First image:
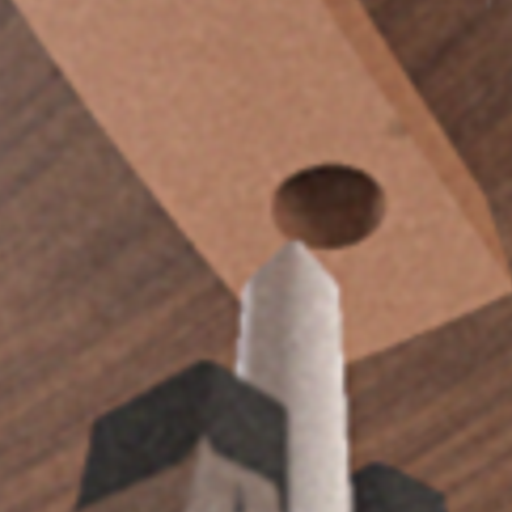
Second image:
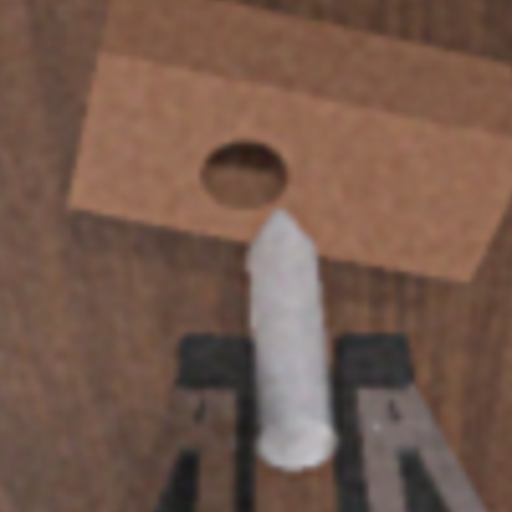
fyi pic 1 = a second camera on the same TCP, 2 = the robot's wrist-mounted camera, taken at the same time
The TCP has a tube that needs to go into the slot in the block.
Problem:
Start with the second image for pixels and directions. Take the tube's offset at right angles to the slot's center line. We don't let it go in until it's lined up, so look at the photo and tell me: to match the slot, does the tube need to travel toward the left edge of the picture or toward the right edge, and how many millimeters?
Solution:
Toward the left edge, 4.7 mm
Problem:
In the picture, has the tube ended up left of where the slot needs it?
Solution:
No
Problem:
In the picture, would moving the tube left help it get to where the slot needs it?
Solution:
Yes
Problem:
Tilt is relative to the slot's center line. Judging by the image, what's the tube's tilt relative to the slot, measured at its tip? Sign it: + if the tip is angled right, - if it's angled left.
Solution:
-2.0°
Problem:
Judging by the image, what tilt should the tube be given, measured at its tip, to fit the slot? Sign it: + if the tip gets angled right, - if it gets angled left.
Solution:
2.0°
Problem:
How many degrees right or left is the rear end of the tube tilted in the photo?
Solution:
2.0° right.
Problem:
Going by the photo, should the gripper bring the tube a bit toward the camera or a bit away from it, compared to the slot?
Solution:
A bit away from the camera, 1.2 mm.
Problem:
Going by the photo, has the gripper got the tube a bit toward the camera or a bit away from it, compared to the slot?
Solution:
A bit toward the camera, 1.2 mm.
